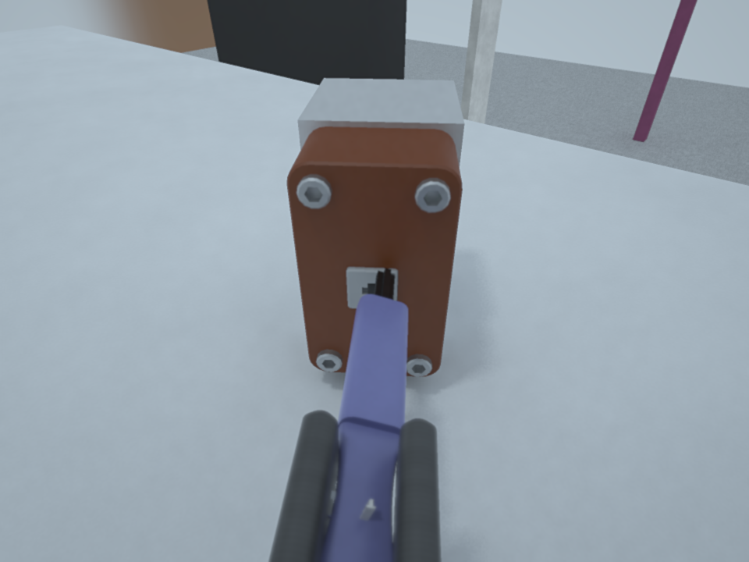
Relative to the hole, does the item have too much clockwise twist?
Yes.

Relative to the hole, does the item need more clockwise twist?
No.

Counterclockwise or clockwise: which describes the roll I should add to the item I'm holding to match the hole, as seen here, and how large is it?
Counterclockwise, 17°.

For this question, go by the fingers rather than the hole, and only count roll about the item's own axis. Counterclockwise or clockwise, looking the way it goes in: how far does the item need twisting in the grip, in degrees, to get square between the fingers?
counterclockwise, 15 degrees

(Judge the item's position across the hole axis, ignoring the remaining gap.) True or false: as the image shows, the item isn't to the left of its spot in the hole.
True

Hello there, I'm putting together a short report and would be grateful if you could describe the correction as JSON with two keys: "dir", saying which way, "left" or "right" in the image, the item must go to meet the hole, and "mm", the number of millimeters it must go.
{"dir": "left", "mm": 2.6}

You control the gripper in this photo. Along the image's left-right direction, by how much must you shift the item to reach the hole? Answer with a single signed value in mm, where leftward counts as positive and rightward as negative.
+2.6 mm

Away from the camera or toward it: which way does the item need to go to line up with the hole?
away

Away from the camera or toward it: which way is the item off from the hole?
toward
